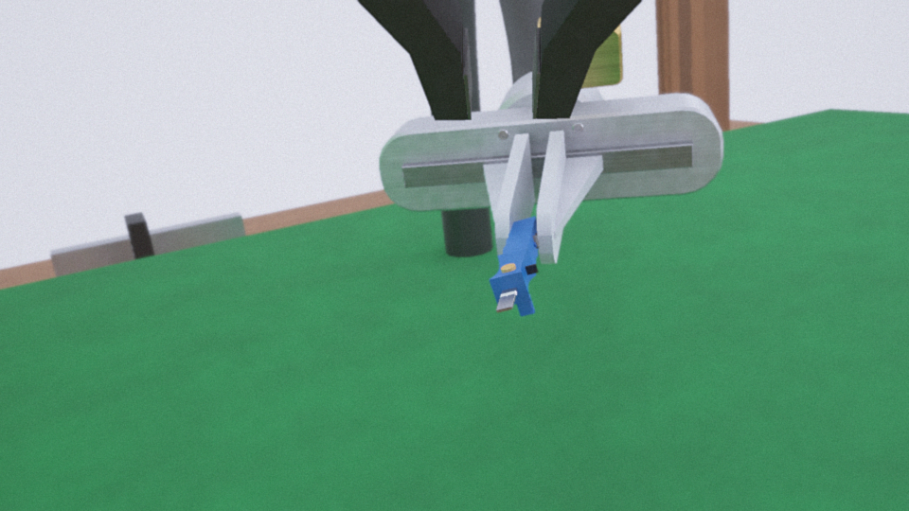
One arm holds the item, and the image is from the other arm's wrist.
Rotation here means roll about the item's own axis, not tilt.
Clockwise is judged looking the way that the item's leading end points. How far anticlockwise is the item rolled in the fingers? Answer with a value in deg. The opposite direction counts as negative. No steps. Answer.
-11.8
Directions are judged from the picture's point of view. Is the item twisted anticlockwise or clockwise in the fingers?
Anticlockwise
